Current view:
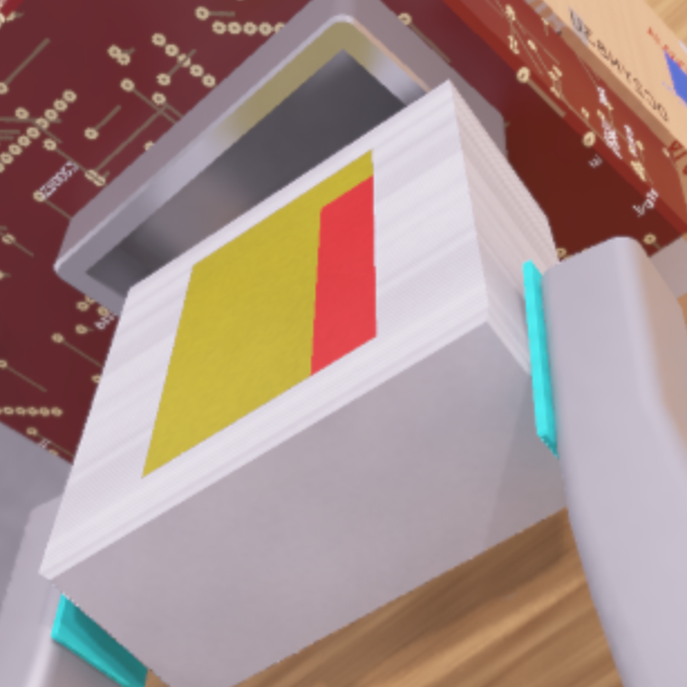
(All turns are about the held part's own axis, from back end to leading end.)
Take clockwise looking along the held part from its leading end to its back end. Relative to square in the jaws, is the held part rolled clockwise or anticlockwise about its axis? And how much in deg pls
2 deg clockwise
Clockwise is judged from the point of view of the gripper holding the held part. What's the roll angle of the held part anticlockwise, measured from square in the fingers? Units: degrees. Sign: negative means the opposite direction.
2
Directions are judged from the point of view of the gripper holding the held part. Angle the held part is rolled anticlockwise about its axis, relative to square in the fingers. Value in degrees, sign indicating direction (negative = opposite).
2
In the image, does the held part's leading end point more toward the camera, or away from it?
Away
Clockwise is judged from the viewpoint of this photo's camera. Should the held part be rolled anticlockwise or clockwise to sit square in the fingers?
Clockwise
